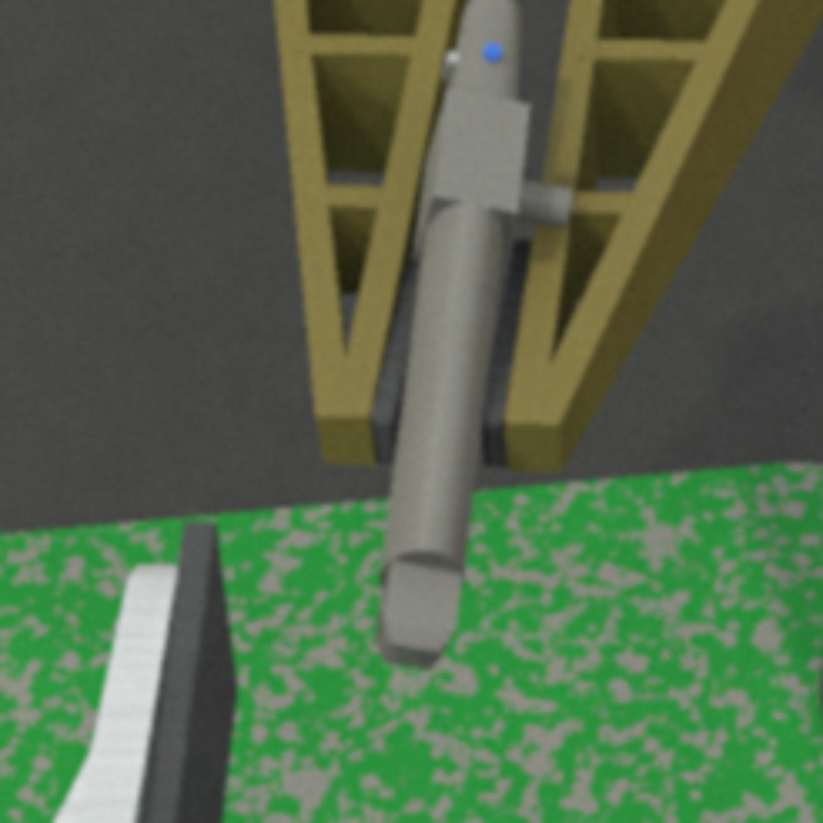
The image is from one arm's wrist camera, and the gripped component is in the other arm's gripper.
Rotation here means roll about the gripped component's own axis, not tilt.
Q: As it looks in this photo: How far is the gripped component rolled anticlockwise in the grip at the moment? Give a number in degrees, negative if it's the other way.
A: -17
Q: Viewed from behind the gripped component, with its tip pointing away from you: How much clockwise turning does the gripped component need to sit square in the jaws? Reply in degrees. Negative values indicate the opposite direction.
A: 17
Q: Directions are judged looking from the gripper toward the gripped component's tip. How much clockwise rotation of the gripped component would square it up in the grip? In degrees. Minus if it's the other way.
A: 17
